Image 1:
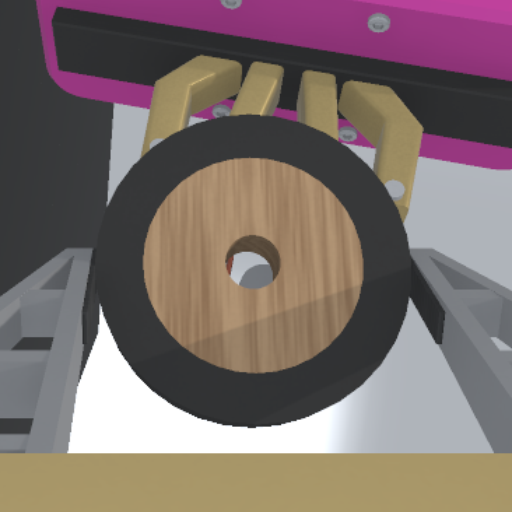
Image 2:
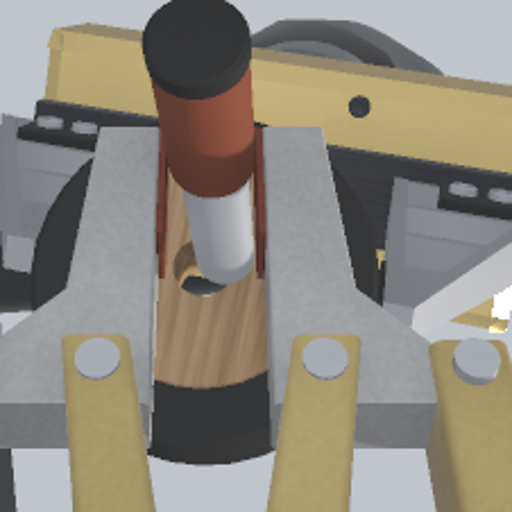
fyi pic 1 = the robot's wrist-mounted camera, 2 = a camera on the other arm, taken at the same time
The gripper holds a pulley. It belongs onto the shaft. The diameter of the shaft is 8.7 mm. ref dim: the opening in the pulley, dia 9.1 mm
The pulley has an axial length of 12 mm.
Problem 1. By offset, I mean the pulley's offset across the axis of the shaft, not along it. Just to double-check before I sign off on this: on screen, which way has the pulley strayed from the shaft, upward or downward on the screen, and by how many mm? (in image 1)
Upward, 1.8 mm
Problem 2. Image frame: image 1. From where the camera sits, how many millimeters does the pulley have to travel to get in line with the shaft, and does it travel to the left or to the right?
3.0 mm, to the right
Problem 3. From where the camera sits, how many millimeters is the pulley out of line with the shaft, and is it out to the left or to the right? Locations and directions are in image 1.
3.0 mm, to the left
